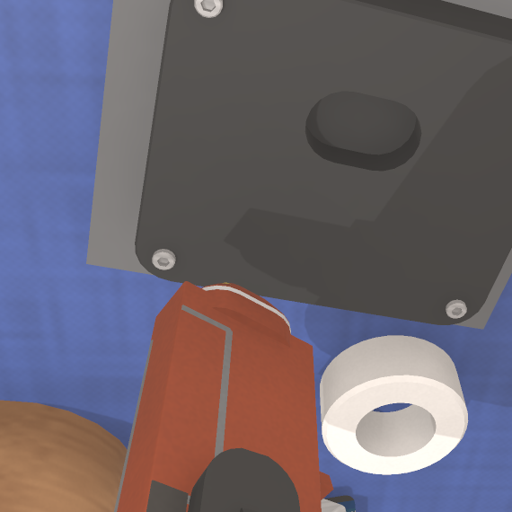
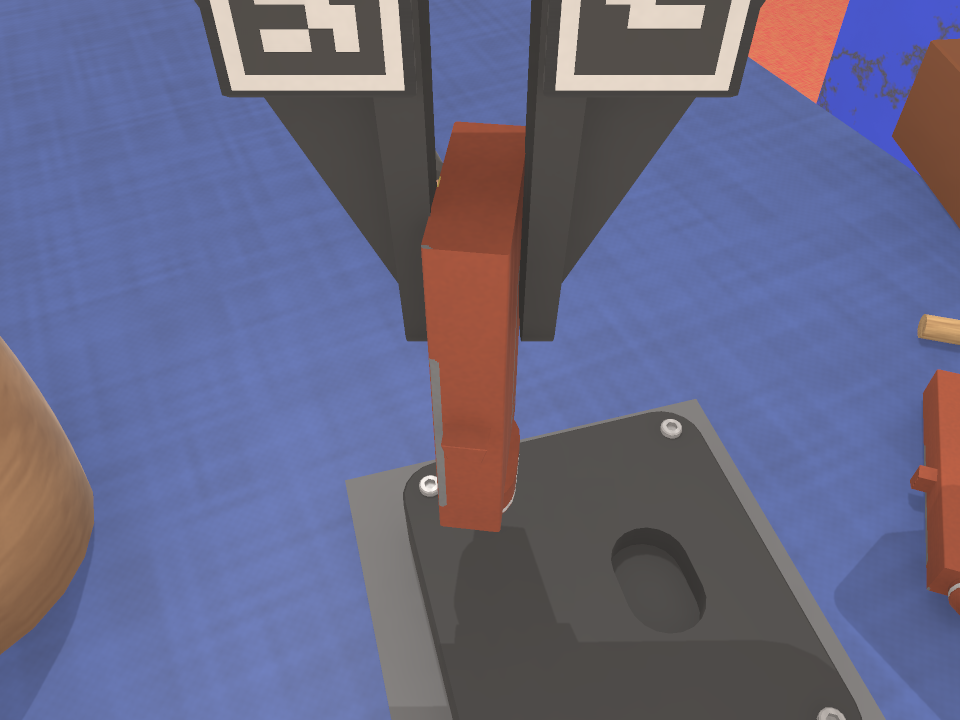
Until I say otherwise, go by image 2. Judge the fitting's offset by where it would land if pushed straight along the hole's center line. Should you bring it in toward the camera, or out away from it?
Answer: In toward the camera
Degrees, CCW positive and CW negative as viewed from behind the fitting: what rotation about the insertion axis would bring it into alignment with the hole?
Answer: 22°
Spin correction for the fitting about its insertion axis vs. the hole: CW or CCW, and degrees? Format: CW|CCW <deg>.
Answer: CCW 22
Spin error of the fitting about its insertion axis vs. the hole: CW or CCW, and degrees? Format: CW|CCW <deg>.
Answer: CW 22
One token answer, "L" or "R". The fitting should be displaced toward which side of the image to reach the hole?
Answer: R
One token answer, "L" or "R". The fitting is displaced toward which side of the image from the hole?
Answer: L
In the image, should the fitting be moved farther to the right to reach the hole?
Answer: Yes
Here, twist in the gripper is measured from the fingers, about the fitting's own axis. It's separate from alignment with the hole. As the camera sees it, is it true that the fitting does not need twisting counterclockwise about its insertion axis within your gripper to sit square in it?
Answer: No
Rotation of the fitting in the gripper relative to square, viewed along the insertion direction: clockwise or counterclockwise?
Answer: Clockwise
